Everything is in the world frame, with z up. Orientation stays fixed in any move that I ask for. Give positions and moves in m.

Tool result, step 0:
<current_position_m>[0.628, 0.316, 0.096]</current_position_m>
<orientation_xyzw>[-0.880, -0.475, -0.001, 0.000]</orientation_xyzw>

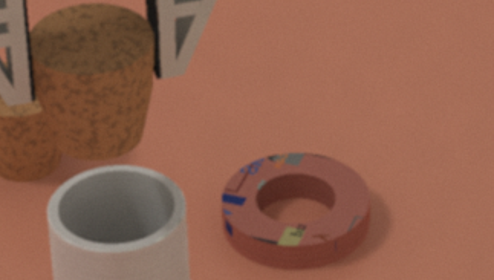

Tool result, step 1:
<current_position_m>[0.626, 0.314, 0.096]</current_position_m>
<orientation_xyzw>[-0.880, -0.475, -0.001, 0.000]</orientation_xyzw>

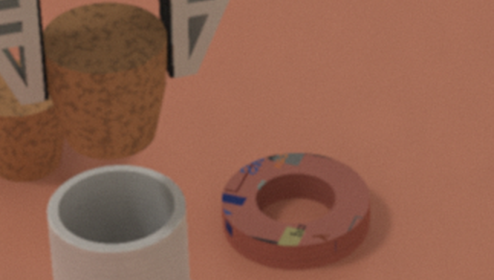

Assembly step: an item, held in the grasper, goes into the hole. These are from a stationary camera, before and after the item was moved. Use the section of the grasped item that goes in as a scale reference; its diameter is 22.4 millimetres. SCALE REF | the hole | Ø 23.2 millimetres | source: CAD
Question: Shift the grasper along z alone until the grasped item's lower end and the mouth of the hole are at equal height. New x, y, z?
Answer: [0.626, 0.314, 0.078]
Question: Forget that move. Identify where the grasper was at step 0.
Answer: [0.628, 0.316, 0.096]
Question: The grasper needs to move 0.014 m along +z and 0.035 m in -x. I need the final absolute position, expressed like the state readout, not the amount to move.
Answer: [0.591, 0.314, 0.110]
